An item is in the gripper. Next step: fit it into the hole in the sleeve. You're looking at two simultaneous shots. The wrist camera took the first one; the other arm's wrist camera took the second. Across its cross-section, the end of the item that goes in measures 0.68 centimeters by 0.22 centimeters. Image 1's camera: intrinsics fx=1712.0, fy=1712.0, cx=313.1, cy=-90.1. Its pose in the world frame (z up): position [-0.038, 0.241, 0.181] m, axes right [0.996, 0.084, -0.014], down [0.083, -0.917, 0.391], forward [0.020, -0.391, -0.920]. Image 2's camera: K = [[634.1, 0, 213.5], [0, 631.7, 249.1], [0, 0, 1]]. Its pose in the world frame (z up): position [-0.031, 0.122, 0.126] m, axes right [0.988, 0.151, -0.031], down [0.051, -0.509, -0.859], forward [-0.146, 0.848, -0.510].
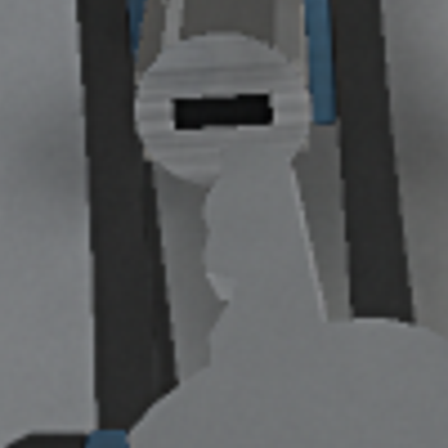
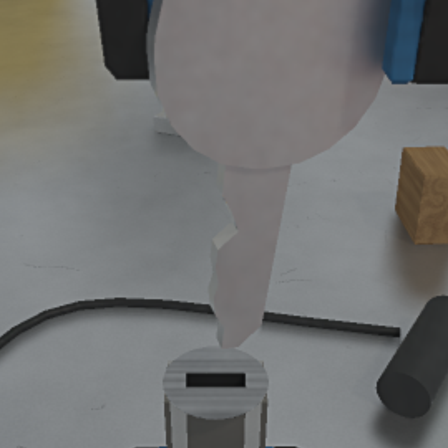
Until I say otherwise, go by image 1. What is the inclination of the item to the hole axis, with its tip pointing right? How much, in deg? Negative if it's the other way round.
-6.5
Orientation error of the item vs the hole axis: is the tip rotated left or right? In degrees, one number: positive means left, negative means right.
+6.5
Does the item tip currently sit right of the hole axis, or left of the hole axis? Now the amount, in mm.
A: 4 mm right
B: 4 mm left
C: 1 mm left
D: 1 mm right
D
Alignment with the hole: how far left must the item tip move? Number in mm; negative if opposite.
+1
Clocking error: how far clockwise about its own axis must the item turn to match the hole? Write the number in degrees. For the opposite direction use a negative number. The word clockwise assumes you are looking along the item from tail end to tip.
+16.1
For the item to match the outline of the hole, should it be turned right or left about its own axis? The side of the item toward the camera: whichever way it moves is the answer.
right
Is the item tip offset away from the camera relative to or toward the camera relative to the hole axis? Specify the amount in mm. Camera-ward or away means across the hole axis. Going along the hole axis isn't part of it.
0 mm
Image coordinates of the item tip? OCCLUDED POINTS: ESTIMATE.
(239, 157)
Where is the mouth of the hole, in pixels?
(222, 111)
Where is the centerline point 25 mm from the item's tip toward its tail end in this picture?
(278, 386)
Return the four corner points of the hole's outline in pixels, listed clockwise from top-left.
(171, 99), (270, 92), (273, 123), (174, 130)
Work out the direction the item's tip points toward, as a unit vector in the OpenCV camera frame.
[-0.13, -0.38, 0.92]
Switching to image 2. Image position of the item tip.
(227, 342)
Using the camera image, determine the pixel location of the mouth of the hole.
(215, 380)
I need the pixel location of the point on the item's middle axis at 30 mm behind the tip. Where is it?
(266, 88)
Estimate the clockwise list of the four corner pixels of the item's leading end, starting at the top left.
(216, 337), (232, 335), (238, 347), (221, 349)
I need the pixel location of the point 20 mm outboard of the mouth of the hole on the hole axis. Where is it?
(215, 237)
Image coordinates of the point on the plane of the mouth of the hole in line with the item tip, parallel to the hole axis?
(226, 381)
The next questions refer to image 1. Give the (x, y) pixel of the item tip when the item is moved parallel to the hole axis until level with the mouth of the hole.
(241, 113)
